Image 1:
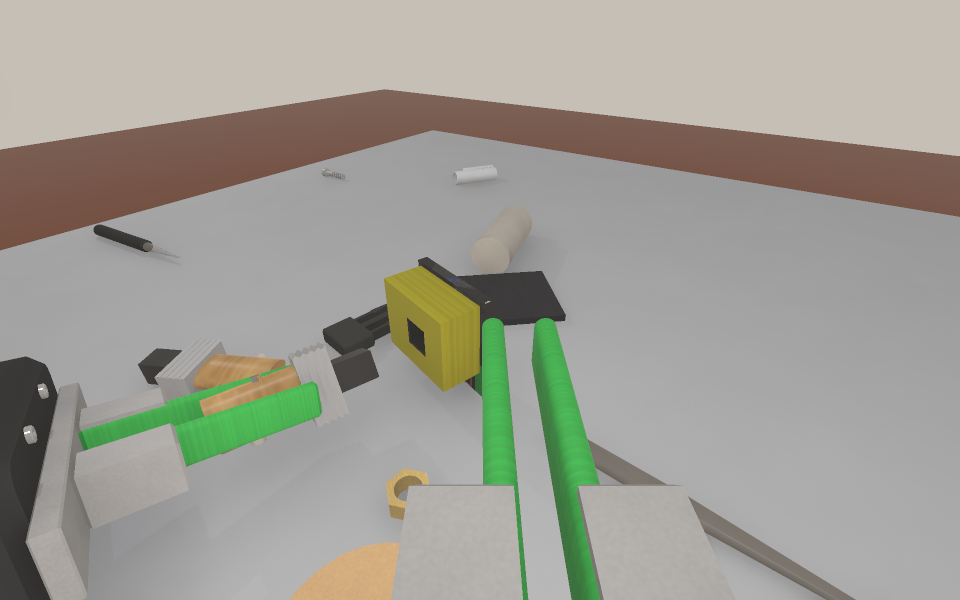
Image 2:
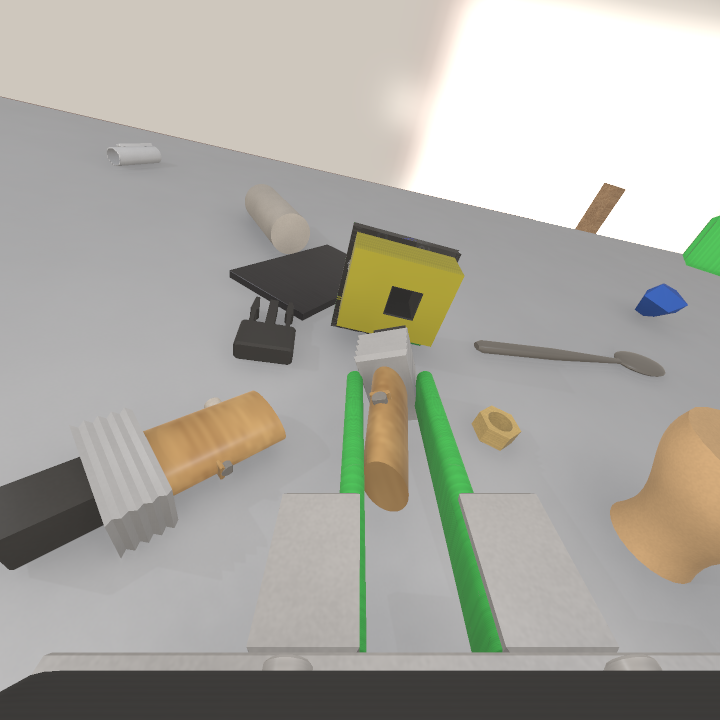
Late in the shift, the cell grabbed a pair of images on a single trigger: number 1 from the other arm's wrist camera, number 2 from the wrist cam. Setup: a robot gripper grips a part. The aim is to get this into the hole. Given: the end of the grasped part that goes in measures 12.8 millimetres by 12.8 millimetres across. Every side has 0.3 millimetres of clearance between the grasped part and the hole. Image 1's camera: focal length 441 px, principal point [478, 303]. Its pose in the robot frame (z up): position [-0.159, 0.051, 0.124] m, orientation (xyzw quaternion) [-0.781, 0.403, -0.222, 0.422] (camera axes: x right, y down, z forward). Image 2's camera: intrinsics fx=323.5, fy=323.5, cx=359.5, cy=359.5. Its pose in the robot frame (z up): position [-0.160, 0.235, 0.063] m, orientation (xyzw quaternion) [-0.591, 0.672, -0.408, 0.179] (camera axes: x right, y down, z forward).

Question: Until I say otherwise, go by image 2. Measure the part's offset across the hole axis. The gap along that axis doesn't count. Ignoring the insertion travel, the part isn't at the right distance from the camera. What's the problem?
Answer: It's too far from the camera.

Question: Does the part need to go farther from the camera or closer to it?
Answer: Closer to the camera, by 3.9 mm.

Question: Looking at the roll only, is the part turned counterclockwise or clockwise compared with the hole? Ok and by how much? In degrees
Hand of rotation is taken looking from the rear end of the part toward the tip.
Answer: 29° counterclockwise

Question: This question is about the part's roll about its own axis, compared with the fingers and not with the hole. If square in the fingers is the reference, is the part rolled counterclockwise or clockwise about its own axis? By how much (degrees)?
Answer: 15° counterclockwise

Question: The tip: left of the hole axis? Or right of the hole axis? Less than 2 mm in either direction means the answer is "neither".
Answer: left

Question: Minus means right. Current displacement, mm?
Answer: 6.1 mm

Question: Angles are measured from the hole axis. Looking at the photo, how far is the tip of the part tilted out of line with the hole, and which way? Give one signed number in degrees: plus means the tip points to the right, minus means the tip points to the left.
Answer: 4°
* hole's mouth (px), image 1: [416, 337]
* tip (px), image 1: [370, 361]
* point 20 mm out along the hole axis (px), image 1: [377, 354]
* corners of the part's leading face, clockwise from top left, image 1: [363, 348], [370, 350], [379, 376], [371, 372]
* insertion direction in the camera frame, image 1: [0.78, -0.34, 0.53]
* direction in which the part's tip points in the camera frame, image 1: [0.82, -0.32, 0.47]
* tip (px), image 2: [392, 340]
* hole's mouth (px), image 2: [402, 304]
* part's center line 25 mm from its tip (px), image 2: [390, 380]
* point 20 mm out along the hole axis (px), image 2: [406, 327]
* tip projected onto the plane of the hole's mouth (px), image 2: [390, 313]
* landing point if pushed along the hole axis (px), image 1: [412, 343]
